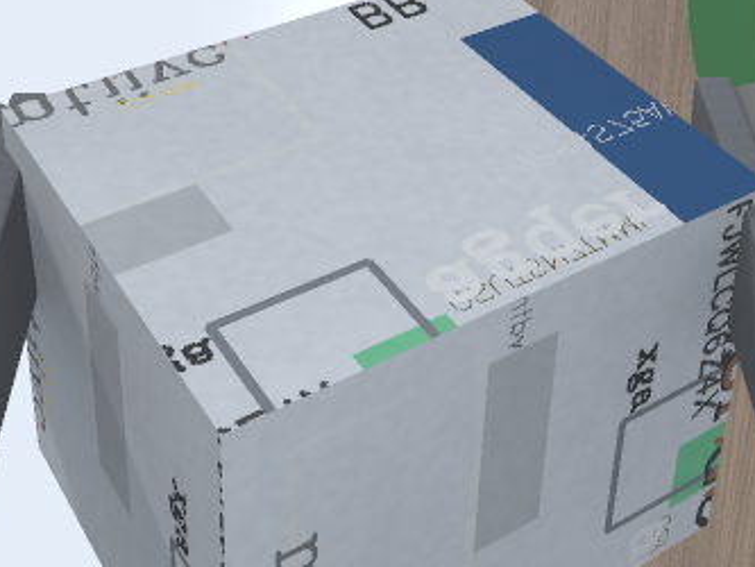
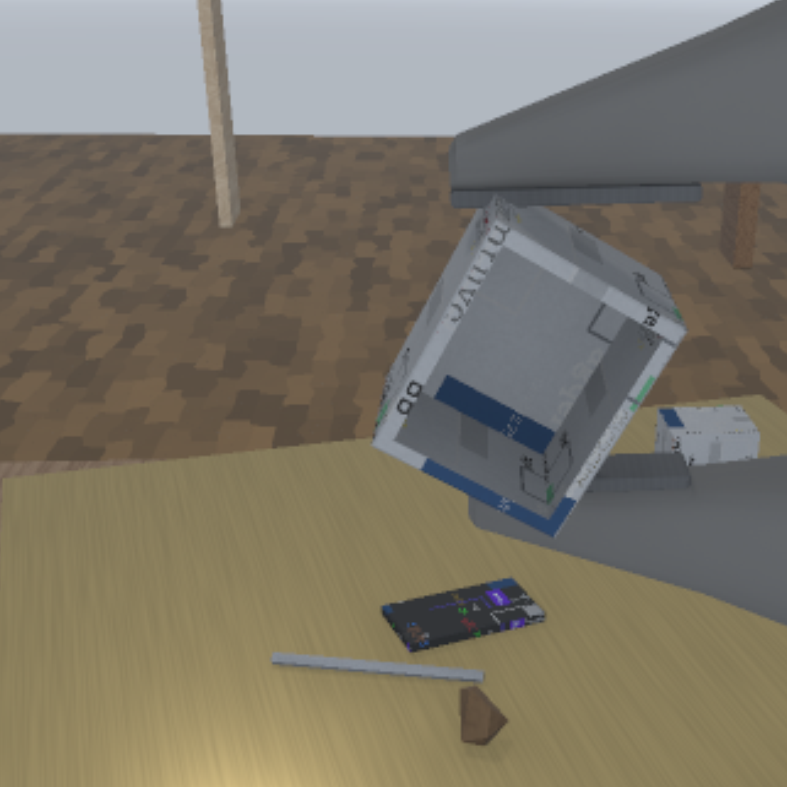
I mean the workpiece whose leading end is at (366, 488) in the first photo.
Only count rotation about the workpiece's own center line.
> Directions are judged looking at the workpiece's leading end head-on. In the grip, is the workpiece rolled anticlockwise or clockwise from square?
Clockwise
